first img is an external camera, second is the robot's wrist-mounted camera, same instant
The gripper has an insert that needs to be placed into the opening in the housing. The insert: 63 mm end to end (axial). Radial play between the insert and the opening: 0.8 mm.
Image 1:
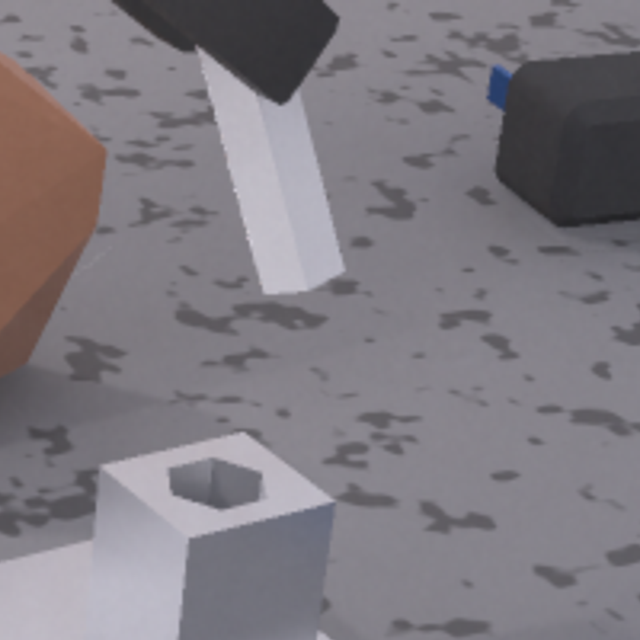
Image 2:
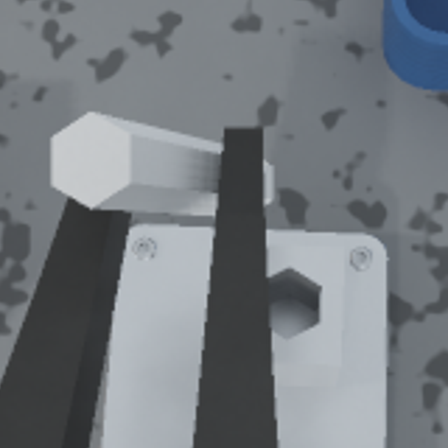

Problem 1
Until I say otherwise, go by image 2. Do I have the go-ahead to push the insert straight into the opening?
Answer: Not yet. Tilt the insert's tail end 14° to the right and 14° toward the top of the picture, pivoting on its tip. Shift the insert 7.2 mm to the right and 15.2 mm toward the bottom of the picture. Then guide it straight in.
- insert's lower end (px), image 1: (301, 274)
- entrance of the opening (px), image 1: (217, 483)
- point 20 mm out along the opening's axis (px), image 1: (234, 325)
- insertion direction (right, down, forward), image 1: [-0.06, 0.83, 0.56]
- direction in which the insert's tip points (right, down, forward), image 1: [0.28, 0.83, 0.48]
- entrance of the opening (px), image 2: (288, 303)
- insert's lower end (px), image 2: (244, 183)
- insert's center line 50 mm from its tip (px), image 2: (132, 166)
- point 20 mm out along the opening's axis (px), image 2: (289, 276)
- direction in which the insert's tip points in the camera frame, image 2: [0.25, 0.06, 0.97]
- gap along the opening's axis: 20.2 mm
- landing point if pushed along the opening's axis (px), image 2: (247, 217)
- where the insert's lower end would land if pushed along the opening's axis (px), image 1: (282, 429)
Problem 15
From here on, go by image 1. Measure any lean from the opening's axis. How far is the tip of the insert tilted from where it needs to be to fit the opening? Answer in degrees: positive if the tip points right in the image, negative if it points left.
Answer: +20°
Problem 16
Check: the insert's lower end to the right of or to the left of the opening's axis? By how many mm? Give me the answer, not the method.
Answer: right, 6.9 mm
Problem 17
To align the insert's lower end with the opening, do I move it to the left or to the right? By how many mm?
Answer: left, 6.9 mm
